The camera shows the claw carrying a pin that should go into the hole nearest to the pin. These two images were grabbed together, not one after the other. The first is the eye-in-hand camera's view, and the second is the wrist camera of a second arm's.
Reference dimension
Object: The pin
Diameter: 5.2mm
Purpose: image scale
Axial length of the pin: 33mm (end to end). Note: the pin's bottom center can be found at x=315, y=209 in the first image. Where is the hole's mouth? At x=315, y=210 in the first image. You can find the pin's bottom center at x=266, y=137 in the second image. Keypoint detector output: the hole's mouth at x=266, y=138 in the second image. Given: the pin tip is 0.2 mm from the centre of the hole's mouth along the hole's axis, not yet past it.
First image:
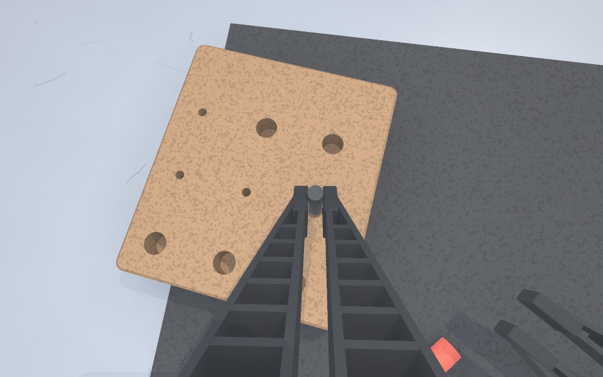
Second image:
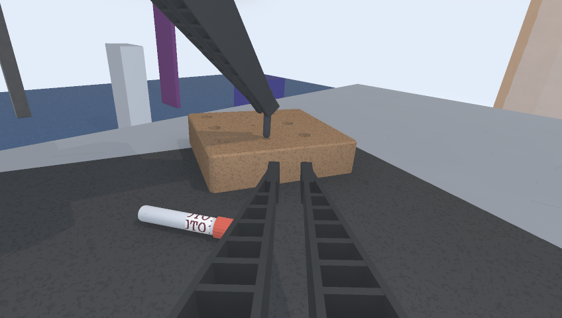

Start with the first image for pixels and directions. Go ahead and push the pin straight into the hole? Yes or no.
Yes. It's lined up and straight, so push it straight in.
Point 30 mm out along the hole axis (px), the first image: x=315, y=195
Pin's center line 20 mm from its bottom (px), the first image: x=315, y=200
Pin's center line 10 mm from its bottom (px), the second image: x=267, y=124
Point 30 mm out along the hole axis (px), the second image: x=268, y=95
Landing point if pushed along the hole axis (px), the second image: x=266, y=138
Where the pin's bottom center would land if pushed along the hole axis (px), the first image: x=315, y=209
